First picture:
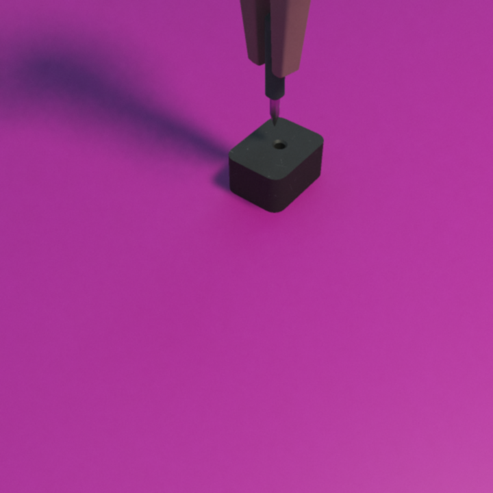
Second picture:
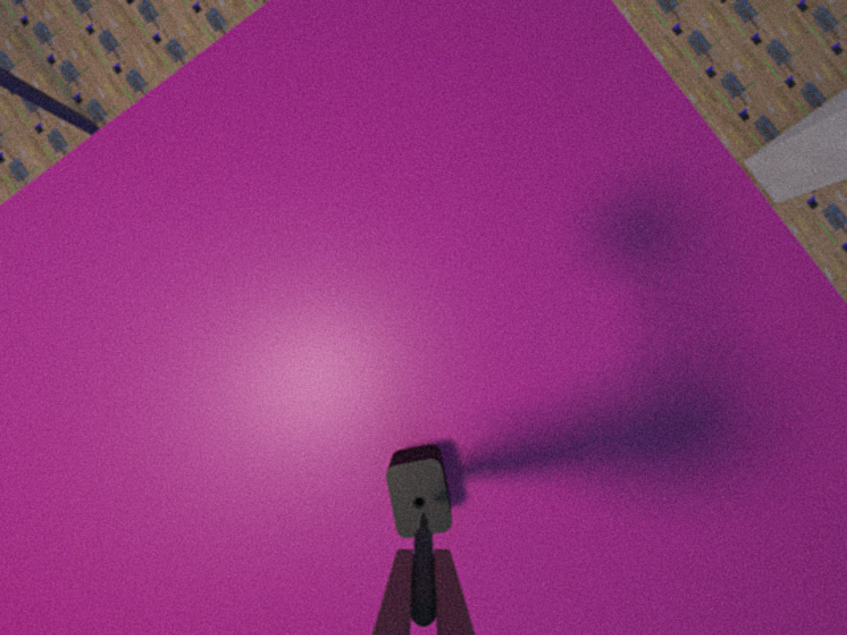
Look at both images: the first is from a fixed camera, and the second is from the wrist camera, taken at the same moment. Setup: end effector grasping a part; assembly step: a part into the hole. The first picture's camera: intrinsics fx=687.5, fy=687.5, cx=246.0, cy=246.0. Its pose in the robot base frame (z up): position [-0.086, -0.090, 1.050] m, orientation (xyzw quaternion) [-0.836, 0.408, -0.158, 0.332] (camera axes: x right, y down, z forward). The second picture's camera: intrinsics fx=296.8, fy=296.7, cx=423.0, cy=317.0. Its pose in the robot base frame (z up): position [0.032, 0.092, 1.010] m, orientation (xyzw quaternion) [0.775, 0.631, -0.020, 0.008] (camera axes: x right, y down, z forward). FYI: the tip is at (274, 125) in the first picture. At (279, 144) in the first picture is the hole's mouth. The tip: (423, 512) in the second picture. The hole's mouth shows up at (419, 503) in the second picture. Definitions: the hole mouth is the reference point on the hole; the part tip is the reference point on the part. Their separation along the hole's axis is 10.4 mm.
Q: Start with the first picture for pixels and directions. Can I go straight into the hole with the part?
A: No. Tilt the part's tail end 2 degrees towards the camera, pivoting on its tip. Move the part 2.8 mm right and 1.0 mm towards the camera. Then push it straight in.

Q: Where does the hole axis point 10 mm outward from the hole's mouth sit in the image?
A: (280, 127)

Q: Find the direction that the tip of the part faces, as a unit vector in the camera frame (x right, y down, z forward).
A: [0.02, 0.71, 0.70]

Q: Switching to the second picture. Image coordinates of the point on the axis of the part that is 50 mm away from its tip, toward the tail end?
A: (423, 601)

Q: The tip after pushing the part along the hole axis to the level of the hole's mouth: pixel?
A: (424, 500)

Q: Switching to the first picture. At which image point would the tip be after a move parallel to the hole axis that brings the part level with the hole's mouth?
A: (274, 142)

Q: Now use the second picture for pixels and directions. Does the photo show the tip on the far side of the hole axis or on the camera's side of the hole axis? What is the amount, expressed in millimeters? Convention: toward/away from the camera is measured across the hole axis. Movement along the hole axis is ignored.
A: Camera's side, 1.5 mm

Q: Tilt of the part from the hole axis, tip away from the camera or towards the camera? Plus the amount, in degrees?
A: Towards, 1 degree

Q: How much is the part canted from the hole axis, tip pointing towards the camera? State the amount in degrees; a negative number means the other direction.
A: 1

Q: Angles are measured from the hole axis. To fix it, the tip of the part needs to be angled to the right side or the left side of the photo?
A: It needs to be angled to the right side.

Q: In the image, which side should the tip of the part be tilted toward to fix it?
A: Right
